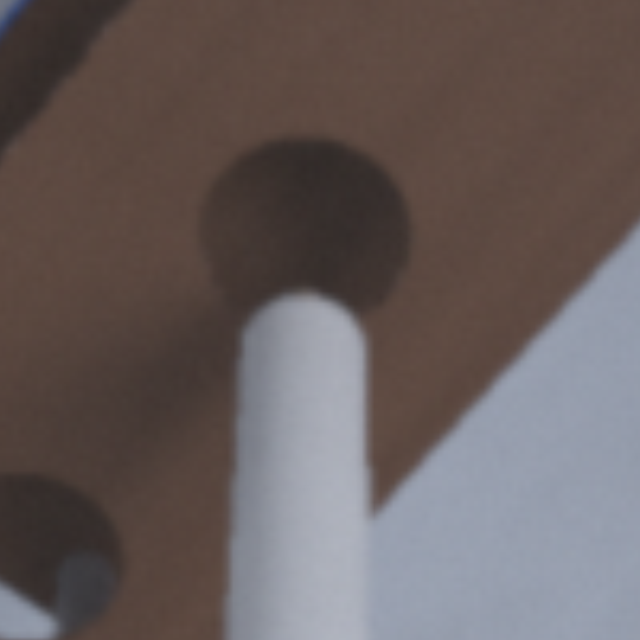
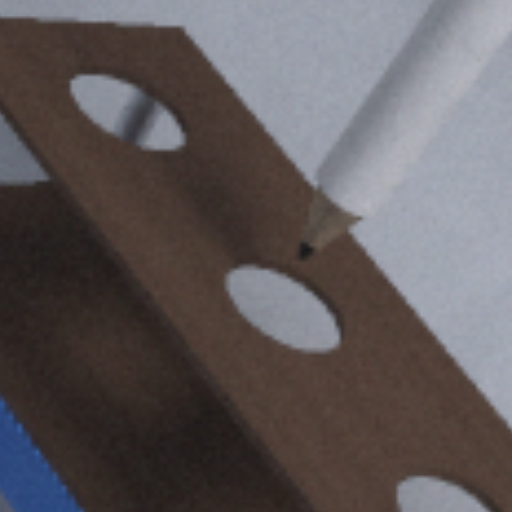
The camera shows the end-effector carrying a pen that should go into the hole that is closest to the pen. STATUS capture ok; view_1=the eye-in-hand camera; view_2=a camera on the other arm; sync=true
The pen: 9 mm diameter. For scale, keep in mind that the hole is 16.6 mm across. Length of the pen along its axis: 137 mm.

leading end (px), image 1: (304,293)
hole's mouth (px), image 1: (305,236)
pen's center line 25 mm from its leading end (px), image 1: (301,430)
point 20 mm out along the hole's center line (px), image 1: (311,352)
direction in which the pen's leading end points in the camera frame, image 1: [-0.08, -0.52, 0.85]
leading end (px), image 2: (300,258)
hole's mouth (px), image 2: (286,304)
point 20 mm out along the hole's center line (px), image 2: (360,186)
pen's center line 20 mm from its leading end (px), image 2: (384,139)
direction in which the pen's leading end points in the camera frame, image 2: [-0.58, 0.64, 0.50]
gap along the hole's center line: 6.8 mm
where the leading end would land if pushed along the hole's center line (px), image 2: (275,297)
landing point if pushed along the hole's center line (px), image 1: (302,255)

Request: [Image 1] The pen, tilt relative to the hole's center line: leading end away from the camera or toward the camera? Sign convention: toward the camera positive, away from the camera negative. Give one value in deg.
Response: -3

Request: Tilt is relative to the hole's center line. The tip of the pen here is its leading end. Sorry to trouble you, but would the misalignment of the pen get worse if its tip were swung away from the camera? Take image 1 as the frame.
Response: Yes

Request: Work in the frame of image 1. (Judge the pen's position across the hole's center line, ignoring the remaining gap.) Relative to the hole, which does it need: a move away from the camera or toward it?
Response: toward

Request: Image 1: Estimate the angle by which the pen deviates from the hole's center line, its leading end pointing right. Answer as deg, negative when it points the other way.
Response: 1

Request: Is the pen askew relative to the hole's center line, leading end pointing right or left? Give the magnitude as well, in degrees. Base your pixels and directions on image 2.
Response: 3 degrees left
